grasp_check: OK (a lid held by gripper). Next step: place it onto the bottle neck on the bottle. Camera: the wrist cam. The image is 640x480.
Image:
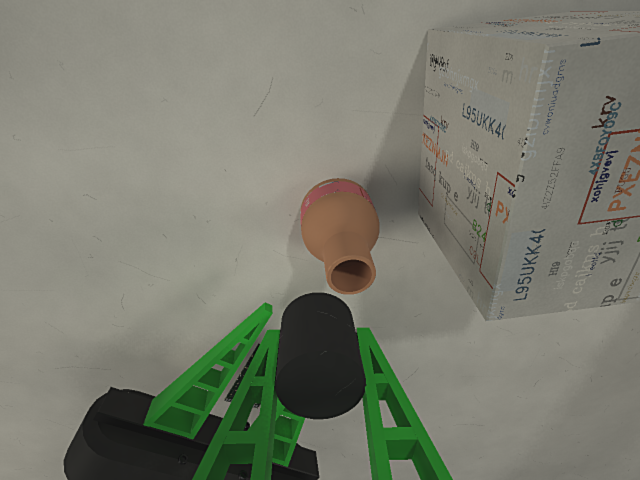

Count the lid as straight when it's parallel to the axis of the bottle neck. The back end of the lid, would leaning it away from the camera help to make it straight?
Yes
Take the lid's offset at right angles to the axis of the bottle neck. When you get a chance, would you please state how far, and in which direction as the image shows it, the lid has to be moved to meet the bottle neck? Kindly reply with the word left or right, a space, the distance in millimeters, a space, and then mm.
right 15.5 mm
